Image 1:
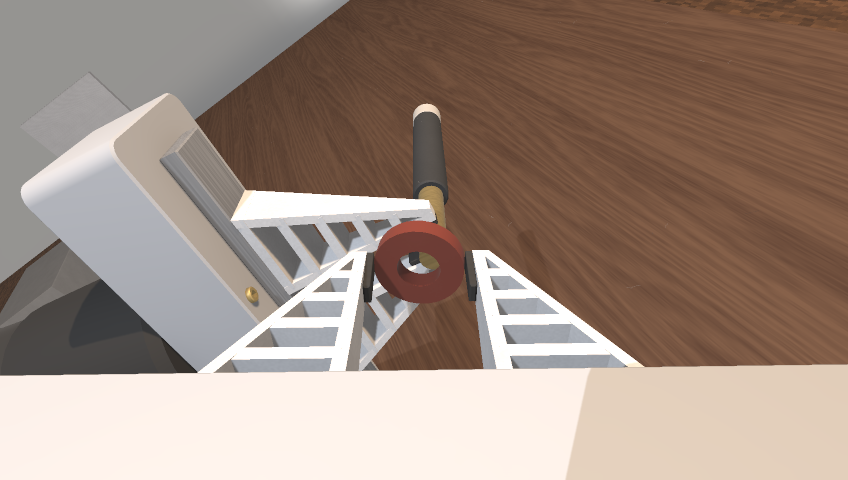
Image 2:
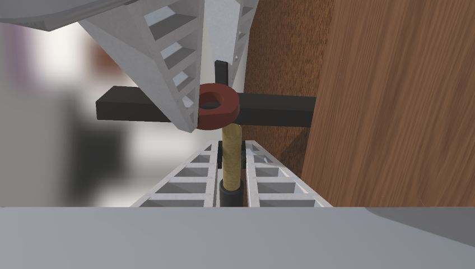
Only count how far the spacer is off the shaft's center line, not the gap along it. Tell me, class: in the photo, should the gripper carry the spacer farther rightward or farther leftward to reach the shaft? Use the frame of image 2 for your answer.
It should carry it farther rightward.
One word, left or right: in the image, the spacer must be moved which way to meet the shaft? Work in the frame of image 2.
right
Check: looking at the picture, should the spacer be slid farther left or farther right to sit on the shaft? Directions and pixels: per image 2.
Farther right
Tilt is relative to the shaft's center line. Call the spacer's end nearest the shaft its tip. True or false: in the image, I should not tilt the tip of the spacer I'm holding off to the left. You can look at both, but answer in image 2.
False
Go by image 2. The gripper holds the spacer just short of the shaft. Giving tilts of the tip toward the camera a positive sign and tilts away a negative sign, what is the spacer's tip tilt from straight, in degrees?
-6°
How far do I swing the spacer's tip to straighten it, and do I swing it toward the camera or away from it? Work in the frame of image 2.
6°, toward the camera
